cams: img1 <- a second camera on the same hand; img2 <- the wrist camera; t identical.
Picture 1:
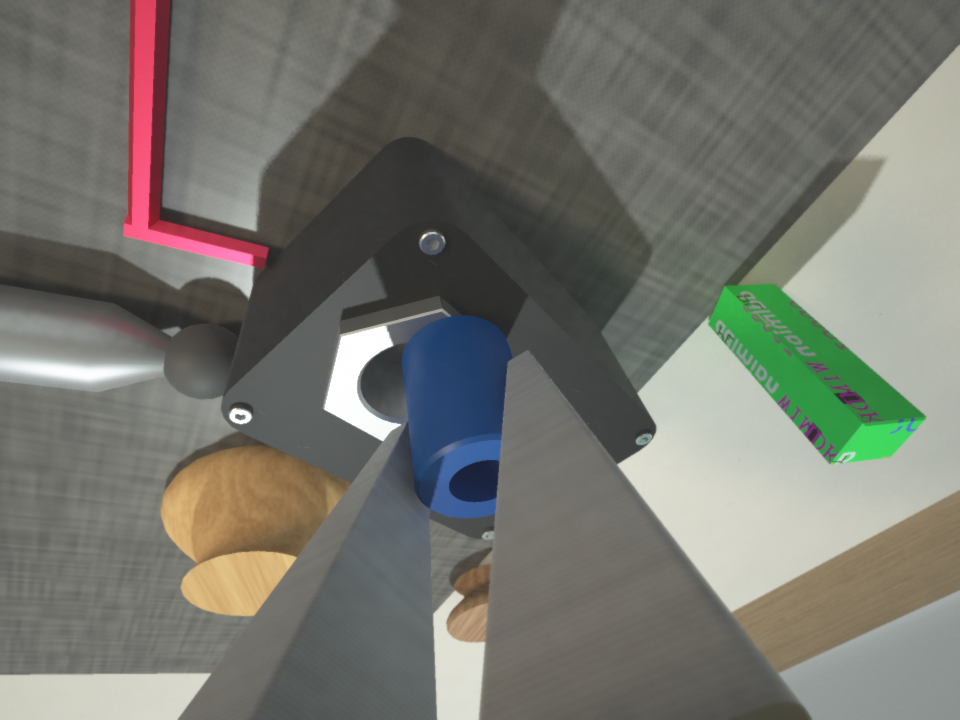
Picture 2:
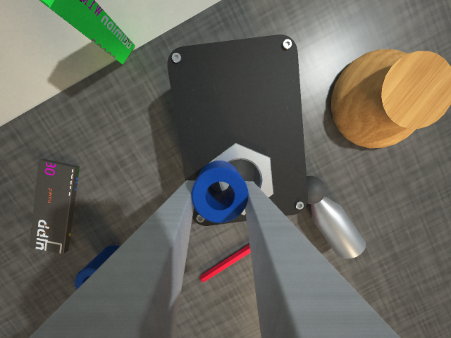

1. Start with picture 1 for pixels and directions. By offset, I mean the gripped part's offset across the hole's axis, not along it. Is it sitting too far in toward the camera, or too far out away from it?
Too far in toward the camera
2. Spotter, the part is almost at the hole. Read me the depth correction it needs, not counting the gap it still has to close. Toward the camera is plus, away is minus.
-5.6 mm
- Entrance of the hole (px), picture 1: x=414, y=385
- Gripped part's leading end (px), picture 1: x=456, y=358
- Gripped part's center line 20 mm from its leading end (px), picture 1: x=472, y=432
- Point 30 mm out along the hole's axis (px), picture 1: x=430, y=505
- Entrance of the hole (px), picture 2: x=240, y=180
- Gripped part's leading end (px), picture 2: x=219, y=181
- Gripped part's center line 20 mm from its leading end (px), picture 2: x=219, y=189
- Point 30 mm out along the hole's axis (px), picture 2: x=247, y=194
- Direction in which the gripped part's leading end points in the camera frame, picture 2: [-0.04, -0.13, 0.99]
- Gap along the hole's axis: 0.3 mm
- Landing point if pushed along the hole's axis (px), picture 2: x=219, y=181
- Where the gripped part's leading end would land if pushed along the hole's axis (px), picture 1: x=456, y=358
